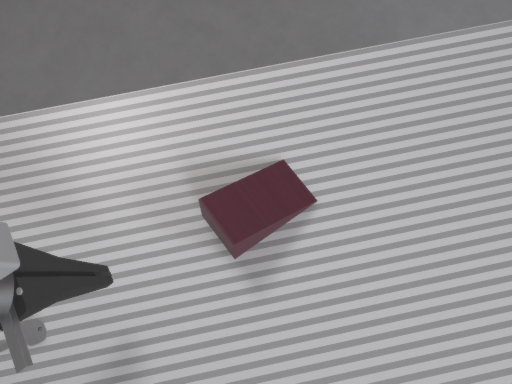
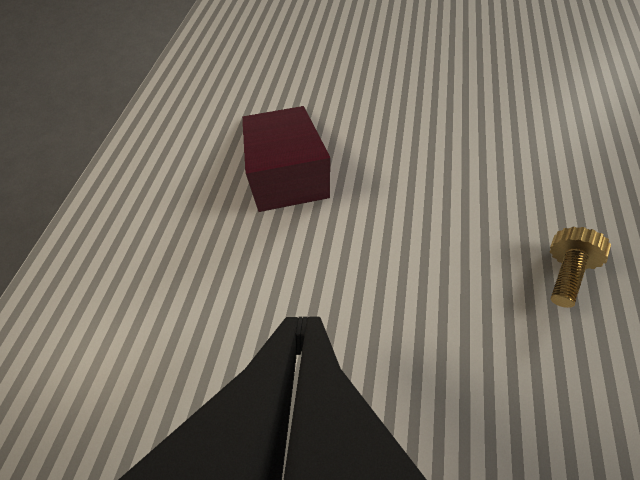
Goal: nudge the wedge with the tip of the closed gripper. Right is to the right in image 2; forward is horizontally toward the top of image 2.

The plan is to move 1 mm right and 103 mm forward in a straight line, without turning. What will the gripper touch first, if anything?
Nothing
